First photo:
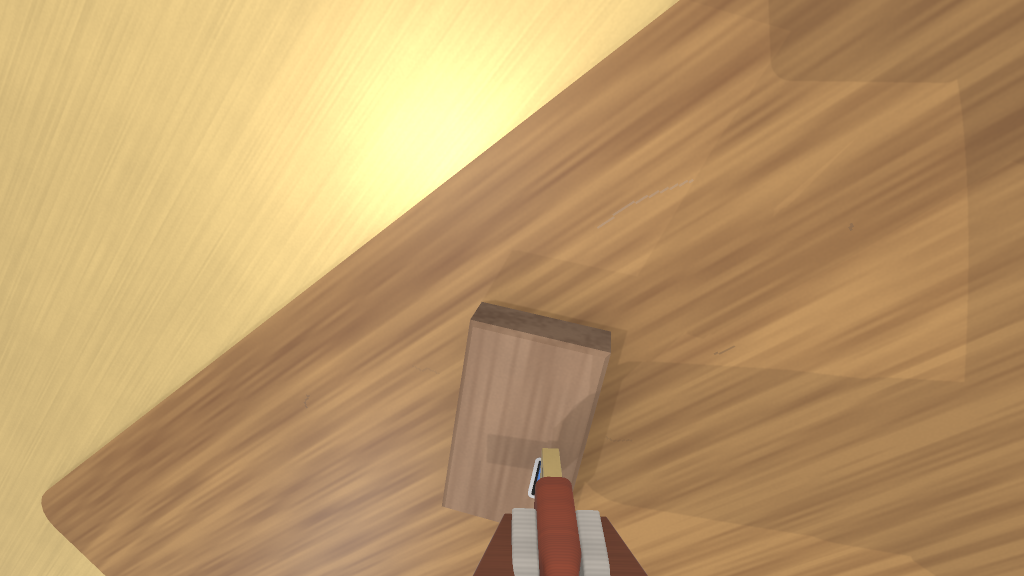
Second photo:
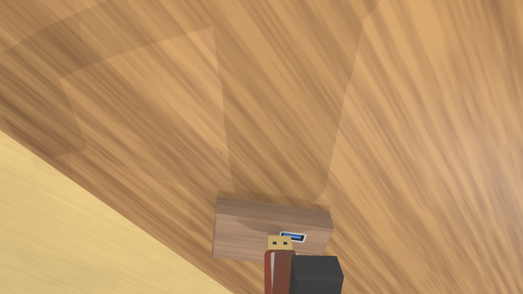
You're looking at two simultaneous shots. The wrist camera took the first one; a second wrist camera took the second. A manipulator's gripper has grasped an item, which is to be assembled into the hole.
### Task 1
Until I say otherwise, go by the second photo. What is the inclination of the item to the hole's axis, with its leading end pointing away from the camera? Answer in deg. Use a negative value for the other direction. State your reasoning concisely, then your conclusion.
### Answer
Leading end at (279,238)
10 mm back along its center line: (280,253)
If it were straight, that would be at (279,255)
The difference has a component of 2.2 px toward the camera
At about 1.29 px/mm, that's 2.2 / 1.29 = 1.7 mm
Its tail end leans asin(1.7 / 10) = 10° that way, so its leading end points away from the camera
Final answer: 10

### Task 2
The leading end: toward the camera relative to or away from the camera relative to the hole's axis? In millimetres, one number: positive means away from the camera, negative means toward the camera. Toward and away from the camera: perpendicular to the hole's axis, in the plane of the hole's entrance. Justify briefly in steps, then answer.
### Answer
The second photo: leading end at (279,238), hole at (292,236)
The first photo: leading end at (549,465), hole at (543,479)
Let g be the gap along the axis, d the offset away from the second photo's camera, and s the offset to the right in the second photo
s ≈ -7.1 mm
In the second photo it looks 0.6 mm out along the axis: 0.78 g + 0.63 d + 0.02 s = 0.6
In the first photo it looks 0.8 mm across the axis (right is positive): -0.98 d + 0.19 s = 0.8
Solving: g = 2.7 mm, d = -2.2 mm
Final answer: -2.2

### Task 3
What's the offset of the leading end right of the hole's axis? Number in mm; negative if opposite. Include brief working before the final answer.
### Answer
Leading end at (279,238), hole at (292,236)
Gap along the axis ≈ 2.7 mm
Pushed straight in, it lands at (279,234)
Its miss has a component of 13.3 px left
Scale that way ≈ 1.88 px/mm
Offset = 13.3 / 1.88 = 7.1 mm
Final answer: -7.1

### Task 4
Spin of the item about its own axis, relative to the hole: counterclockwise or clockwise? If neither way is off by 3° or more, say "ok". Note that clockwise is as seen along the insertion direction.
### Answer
Counterclockwise

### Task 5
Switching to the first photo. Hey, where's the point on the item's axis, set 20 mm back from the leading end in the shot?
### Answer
(554,526)

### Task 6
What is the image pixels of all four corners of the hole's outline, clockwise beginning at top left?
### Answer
(539,460), (556,464), (547,499), (530,494)

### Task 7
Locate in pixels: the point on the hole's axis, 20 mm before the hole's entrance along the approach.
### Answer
(533,537)

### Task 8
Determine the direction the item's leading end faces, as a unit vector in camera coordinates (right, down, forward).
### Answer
[0.01, -0.37, 0.93]

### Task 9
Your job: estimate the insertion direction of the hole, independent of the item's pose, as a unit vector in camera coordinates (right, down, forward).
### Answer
[0.18, -0.34, 0.92]

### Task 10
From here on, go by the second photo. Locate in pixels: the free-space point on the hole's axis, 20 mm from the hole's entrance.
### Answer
(295,272)

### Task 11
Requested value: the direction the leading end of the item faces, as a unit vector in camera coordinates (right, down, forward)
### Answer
[0.01, -0.37, 0.93]

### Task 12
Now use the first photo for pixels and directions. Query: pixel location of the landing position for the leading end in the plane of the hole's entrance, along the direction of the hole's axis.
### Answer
(550,459)
